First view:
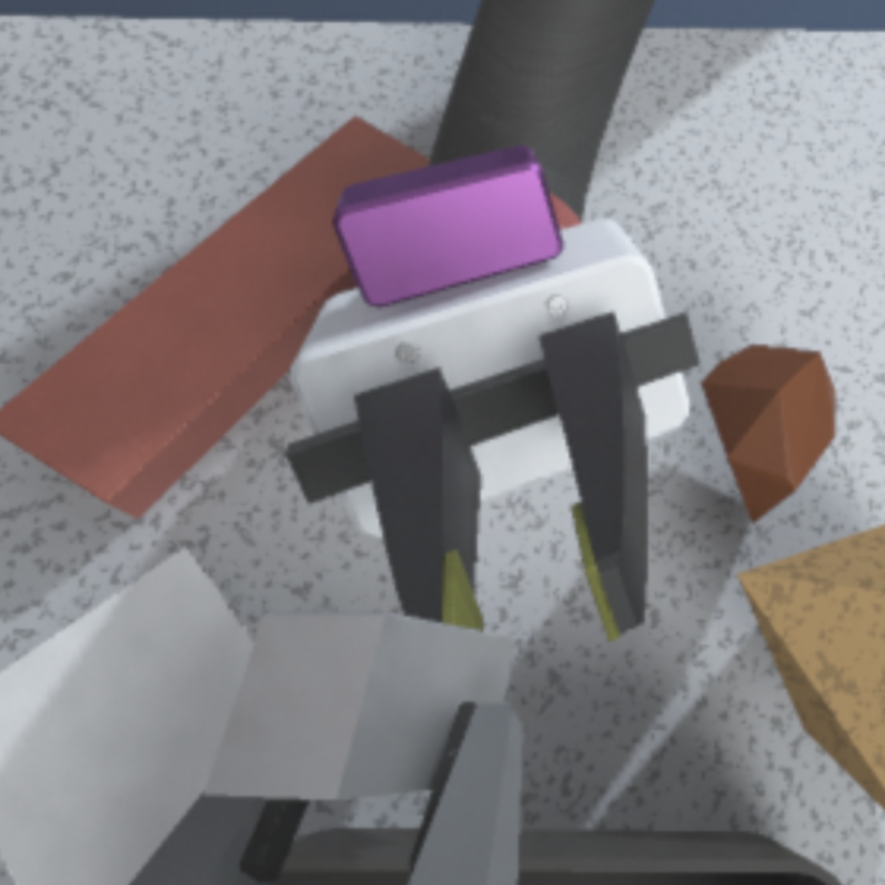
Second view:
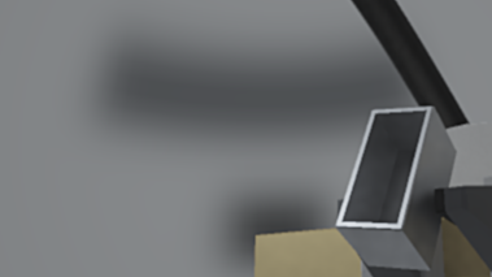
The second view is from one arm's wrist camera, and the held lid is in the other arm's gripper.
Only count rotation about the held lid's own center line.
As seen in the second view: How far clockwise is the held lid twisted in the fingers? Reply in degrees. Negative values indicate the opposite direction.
8.9
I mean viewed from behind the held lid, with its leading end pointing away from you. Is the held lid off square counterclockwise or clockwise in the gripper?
counterclockwise
